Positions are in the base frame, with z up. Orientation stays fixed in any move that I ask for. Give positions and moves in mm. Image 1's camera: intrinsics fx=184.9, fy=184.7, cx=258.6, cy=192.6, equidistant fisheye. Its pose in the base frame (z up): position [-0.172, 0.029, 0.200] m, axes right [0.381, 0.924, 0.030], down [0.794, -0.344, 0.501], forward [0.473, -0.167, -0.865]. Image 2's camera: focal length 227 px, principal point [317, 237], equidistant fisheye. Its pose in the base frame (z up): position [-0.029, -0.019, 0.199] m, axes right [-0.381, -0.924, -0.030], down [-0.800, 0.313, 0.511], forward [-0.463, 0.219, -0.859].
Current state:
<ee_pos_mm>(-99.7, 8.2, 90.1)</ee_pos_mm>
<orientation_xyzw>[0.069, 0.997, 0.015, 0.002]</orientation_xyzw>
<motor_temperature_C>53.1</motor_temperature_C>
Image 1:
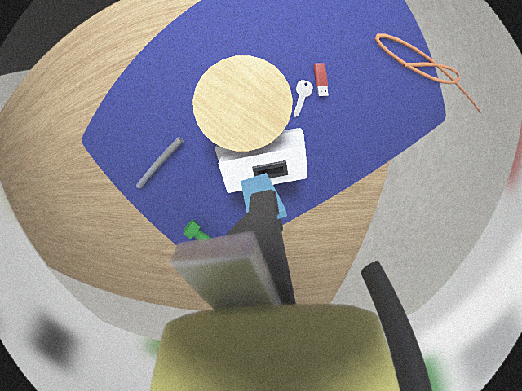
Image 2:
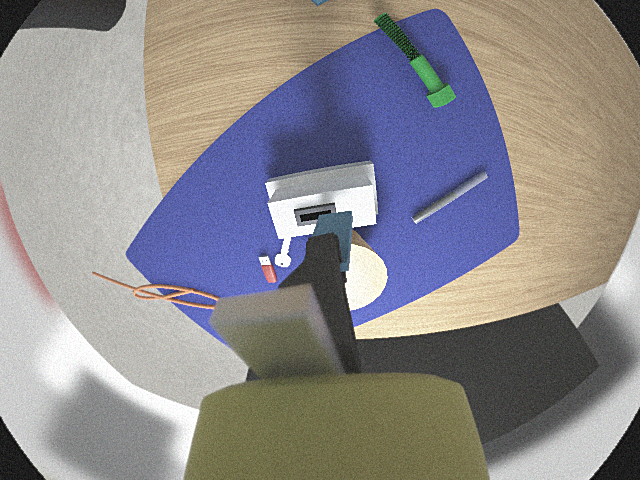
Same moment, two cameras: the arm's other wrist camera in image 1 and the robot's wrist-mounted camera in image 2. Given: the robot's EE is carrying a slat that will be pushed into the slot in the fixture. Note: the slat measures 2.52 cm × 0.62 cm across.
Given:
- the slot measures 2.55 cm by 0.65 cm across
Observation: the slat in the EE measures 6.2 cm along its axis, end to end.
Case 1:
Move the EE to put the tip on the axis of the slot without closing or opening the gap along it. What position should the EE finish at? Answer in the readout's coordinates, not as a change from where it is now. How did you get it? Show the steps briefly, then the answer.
Now at (-99.7, 8.2, 90.1)
Move by (2.1, 16.3, 0.0)
x: -99.7 + 2.1 = -97.6
y: 8.2 + 16.3 = 24.5
z: 90.1 + 0.0 = 90.1
Final answer: (-97.6, 24.5, 90.1)

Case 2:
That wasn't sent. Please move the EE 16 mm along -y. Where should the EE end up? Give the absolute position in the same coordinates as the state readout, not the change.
(-99.7, -7.8, 90.1)
